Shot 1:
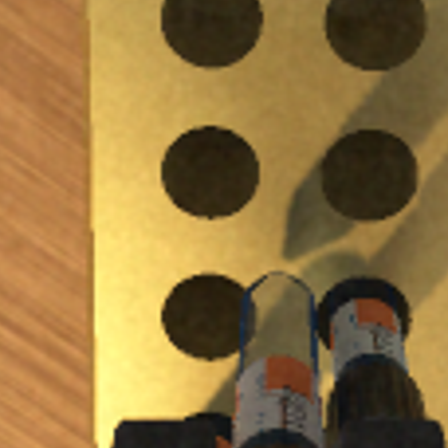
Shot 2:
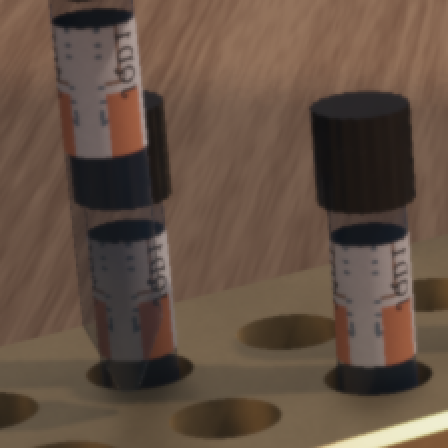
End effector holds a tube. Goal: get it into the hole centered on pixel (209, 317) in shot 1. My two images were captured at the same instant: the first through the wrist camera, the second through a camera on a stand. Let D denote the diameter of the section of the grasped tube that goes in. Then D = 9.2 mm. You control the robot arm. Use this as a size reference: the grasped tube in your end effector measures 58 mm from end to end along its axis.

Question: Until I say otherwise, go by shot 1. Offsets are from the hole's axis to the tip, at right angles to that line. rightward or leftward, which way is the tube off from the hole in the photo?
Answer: rightward

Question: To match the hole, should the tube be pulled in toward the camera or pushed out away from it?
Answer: Pushed out

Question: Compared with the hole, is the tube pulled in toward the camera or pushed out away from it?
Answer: Pulled in

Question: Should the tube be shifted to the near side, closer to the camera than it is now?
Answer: No
